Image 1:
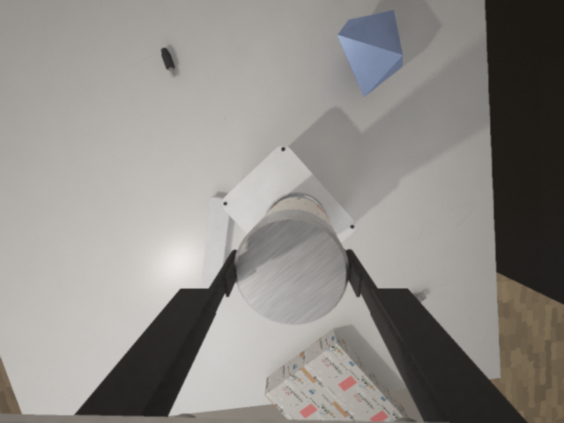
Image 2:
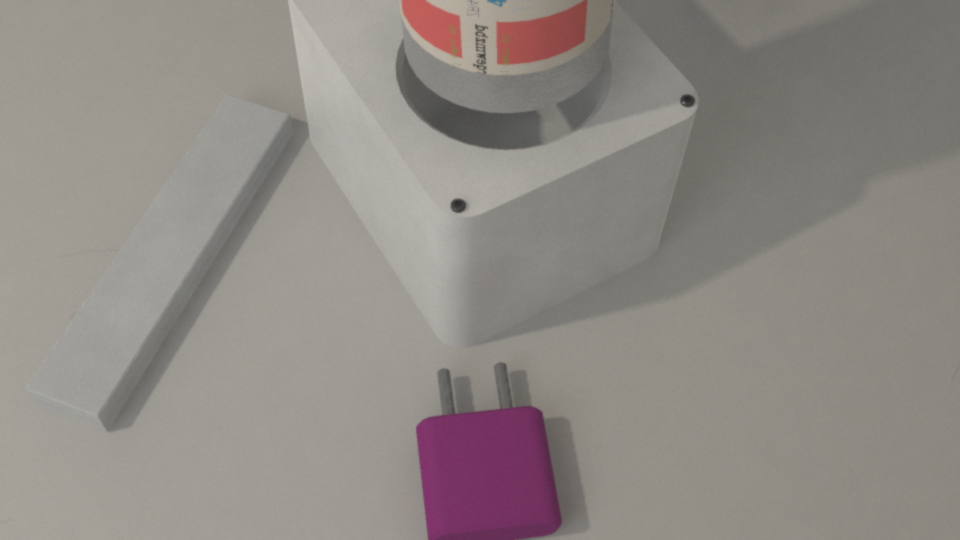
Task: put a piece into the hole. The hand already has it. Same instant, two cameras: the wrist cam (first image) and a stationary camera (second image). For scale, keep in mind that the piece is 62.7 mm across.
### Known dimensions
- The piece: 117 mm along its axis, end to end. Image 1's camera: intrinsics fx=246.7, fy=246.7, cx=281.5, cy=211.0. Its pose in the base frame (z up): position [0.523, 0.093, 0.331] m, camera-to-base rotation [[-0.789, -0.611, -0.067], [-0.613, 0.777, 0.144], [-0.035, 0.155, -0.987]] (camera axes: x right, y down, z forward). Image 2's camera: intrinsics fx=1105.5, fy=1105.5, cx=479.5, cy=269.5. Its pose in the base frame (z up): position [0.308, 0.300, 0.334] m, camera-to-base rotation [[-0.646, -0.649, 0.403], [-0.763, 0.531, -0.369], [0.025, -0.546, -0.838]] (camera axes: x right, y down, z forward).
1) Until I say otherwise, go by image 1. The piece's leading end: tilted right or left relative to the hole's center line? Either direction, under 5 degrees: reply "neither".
neither

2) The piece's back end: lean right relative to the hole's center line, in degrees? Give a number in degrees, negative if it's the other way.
-3
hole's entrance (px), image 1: (296, 224)
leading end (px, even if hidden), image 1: (296, 227)
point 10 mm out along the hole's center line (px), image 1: (296, 226)
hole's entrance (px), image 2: (503, 65)
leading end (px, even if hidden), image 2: (506, 40)
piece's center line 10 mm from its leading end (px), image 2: (506, 16)
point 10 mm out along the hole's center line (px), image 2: (505, 43)
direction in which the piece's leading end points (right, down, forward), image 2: [0.03, 0.56, 0.83]
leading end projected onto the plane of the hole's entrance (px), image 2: (505, 66)
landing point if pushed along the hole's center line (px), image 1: (296, 224)

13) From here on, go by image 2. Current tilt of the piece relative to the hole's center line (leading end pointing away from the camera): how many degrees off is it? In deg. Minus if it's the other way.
-1
